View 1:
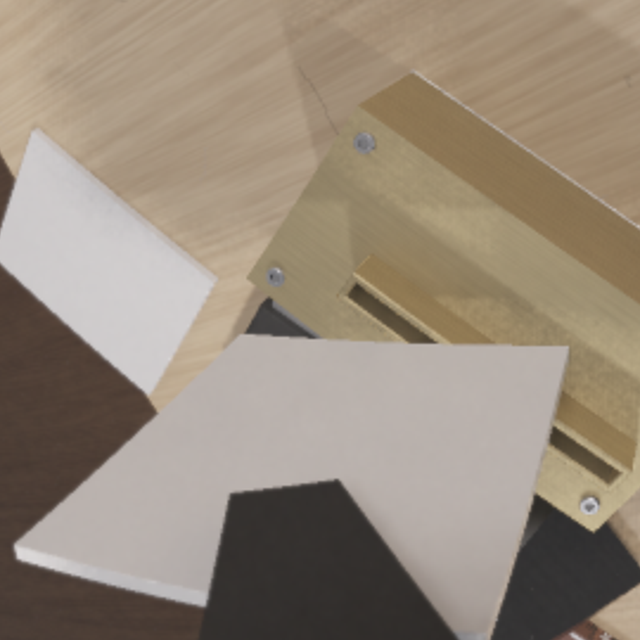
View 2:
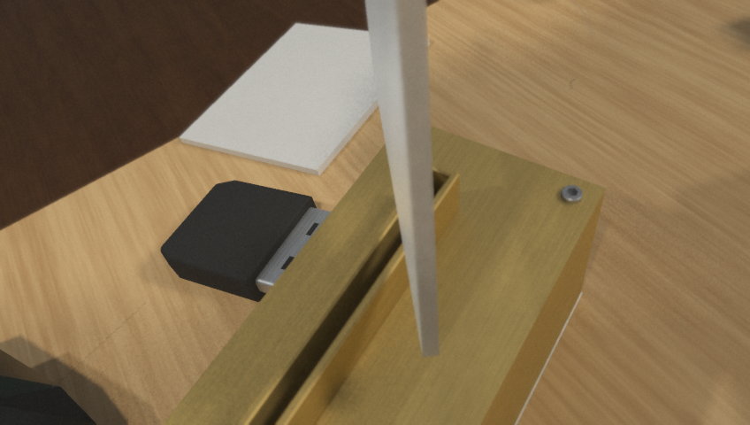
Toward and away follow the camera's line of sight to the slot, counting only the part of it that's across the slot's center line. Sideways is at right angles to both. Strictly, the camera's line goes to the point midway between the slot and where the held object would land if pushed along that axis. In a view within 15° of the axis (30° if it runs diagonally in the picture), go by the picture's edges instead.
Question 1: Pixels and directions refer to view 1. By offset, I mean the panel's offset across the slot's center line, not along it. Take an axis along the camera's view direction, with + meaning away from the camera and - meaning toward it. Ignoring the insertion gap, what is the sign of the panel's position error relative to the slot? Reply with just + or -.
-
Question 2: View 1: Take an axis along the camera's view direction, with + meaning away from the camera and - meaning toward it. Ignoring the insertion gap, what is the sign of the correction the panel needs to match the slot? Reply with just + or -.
+
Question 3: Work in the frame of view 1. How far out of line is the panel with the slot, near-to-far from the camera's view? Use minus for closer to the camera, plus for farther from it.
-2 mm
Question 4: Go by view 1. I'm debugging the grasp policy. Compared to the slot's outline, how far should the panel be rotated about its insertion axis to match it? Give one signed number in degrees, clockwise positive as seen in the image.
37°
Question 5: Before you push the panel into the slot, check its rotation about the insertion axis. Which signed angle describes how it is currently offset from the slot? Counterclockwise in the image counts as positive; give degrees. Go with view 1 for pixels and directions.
+37°
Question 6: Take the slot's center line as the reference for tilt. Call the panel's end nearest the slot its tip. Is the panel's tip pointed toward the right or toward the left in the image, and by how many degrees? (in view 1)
Toward the left, 2°
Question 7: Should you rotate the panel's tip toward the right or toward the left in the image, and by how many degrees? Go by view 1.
Toward the right, 2°
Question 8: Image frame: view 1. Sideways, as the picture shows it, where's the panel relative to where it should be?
Too far left
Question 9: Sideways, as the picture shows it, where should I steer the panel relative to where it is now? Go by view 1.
Further right
